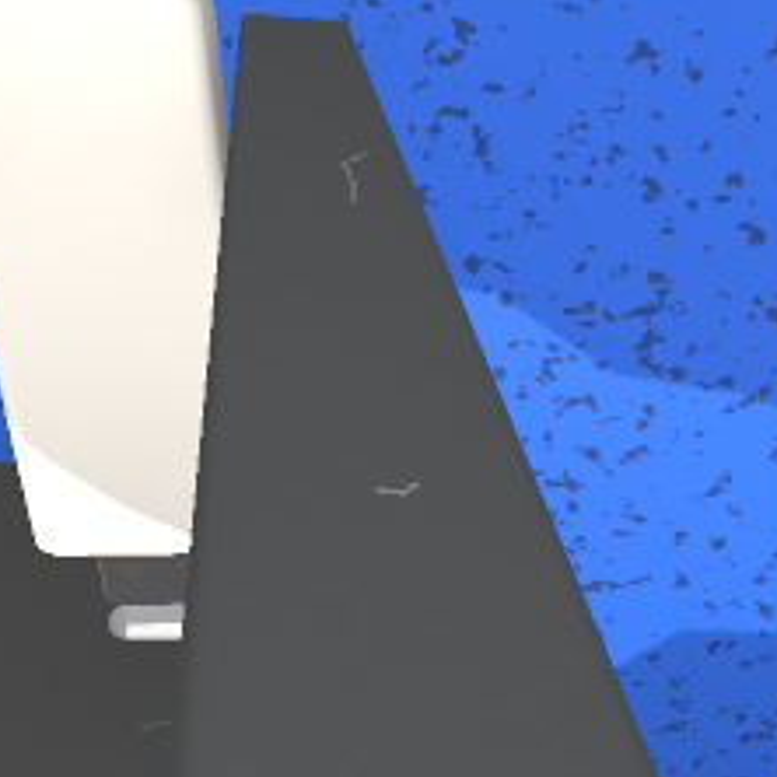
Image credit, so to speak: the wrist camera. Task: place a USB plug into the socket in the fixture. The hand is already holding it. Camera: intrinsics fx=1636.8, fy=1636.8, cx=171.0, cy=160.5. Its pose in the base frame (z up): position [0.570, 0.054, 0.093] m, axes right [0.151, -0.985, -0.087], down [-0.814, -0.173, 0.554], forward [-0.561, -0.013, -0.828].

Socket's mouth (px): (176, 619)
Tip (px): (169, 591)
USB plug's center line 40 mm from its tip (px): (72, 39)
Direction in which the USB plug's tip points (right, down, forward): [0.12, 0.83, 0.54]
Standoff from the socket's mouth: 2.7 mm
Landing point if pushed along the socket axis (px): (175, 620)
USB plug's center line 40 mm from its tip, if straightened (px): (71, 40)
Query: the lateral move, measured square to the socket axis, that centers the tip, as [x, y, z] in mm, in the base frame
[0.0, -0.1, -0.1]
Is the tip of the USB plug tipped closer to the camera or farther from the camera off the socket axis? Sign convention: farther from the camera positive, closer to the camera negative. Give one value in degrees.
0
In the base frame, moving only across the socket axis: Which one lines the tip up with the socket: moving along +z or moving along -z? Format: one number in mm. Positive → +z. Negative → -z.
-0.1
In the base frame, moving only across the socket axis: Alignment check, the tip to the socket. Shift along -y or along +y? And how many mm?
-y, 0.1 mm
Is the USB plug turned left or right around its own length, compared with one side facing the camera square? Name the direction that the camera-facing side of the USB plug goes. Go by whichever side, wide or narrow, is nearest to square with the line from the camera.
Left
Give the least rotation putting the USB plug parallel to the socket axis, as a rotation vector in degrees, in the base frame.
[0, 0, 0]
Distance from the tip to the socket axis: 0.1 mm
